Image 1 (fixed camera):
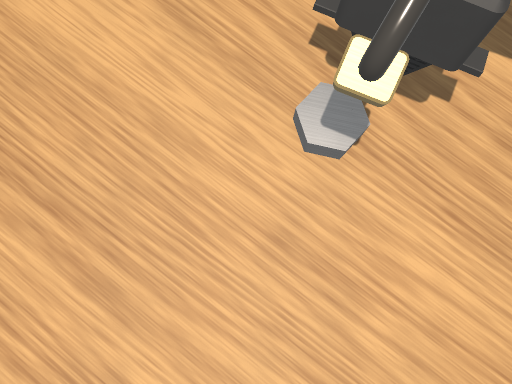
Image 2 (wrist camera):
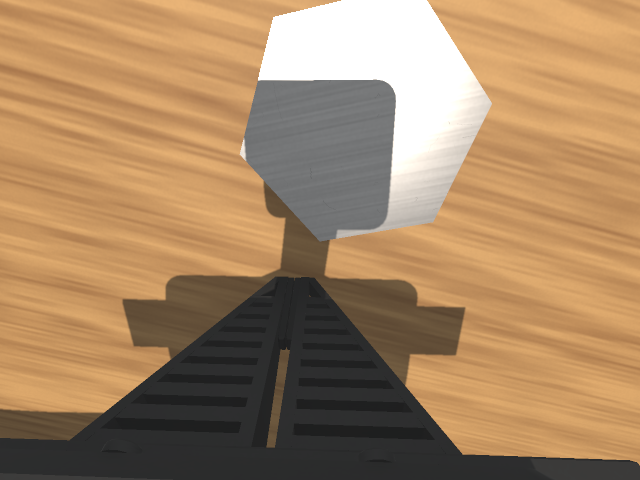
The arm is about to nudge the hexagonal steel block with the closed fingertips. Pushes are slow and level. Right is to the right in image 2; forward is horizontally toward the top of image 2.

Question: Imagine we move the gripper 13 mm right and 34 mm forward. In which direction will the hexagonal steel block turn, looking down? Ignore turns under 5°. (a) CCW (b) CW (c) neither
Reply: c
